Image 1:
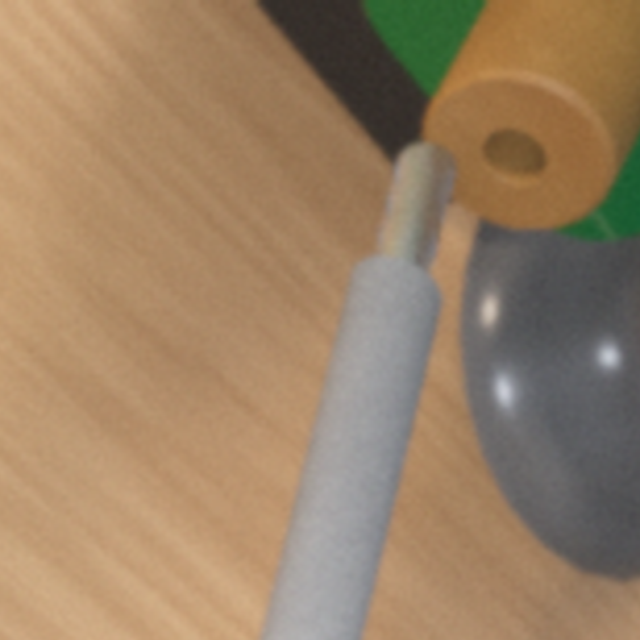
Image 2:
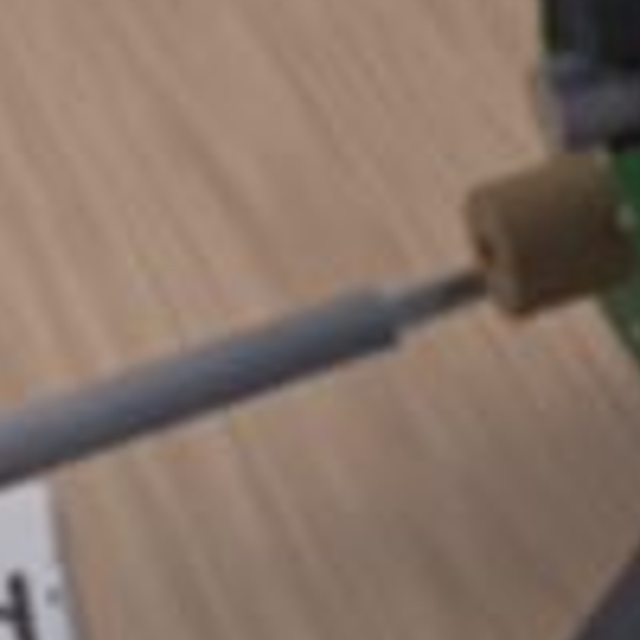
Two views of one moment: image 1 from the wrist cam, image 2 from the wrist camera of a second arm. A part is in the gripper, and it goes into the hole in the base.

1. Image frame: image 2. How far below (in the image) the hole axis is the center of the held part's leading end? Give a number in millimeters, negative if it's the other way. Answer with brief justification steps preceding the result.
Leading end at [476, 282], hole at [488, 256]
Gap along the axis ≈ 0.6 mm
Pushed straight in, it lands at [482, 280]
Its miss has a component of 20.1 px down in the image
Scale that way ≈ 11.14 px/mm
Offset = 20.1 / 11.14 = 1.8 mm
So: +1.8
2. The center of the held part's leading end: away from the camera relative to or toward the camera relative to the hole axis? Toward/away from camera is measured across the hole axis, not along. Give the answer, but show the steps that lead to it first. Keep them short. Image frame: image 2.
Image 2: leading end at [476, 282], hole at [488, 256]
Image 1: leading end at [427, 163], hole at [513, 157]
Let g be the gap along the axis, d the offset away from image 2's camera, and s the offset downward in image 2
s ≈ 1.8 mm
In image 2 it looks 1.8 mm out along the axis: 0.97 g + 0.23 d = 1.8
In image 1 it looks -4.8 mm across the axis (right is positive): -0.97 d + 0.24 s = -4.8
Solving: g = 0.6 mm, d = 5.4 mm
So: away
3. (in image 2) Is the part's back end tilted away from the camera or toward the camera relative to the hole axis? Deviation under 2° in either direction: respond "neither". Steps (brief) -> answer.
If it were straight, the part would be seen about 77° from end-on
It's seen about 64° from end-on
Its back end leans 77 - 64 = 13° toward the camera, so its leading end points away from the camera
So: toward
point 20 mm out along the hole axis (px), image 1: [379, 404]
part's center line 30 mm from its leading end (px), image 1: [330, 557]
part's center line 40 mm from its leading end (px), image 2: [59, 429]
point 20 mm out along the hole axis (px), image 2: [273, 329]
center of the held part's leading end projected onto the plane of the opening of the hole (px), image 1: [430, 157]
